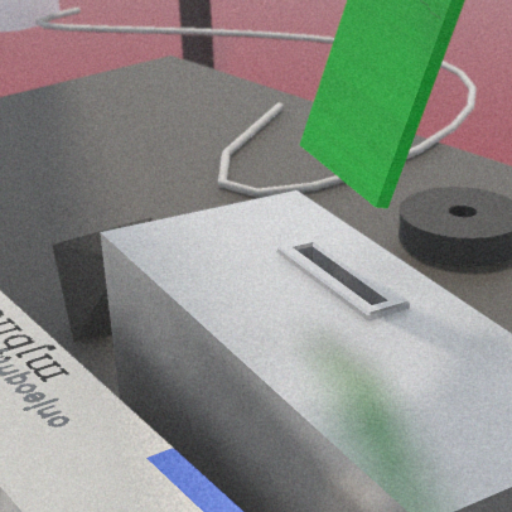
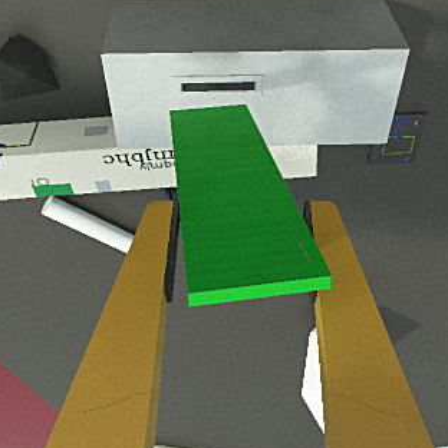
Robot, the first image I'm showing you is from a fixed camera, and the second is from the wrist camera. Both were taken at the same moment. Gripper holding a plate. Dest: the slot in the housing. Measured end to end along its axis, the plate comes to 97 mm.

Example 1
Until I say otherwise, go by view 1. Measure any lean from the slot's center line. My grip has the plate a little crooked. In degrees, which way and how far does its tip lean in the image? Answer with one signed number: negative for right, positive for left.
18°
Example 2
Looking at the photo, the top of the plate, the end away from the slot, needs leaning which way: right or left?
left
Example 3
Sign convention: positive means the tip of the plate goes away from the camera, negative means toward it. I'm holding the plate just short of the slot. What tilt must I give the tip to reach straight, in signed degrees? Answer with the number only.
4
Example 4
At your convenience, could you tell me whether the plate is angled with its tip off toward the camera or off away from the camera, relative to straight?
Toward
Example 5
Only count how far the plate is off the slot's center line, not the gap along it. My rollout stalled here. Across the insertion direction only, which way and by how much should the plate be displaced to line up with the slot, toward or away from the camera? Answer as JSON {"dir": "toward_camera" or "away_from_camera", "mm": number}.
{"dir": "toward_camera", "mm": 4.4}
